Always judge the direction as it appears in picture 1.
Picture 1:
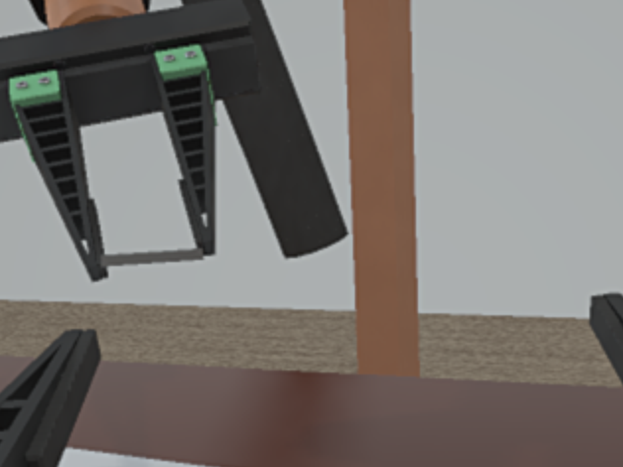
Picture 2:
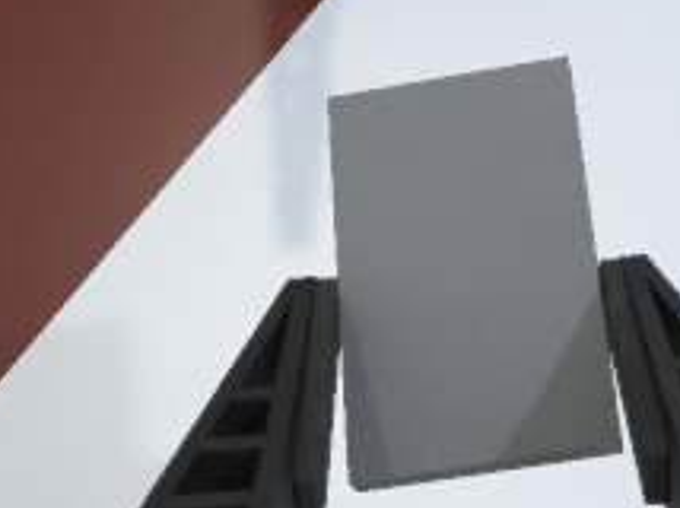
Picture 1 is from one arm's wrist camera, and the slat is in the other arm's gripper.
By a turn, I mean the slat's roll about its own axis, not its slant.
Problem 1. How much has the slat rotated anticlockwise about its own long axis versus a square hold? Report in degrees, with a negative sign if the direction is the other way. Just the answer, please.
-9
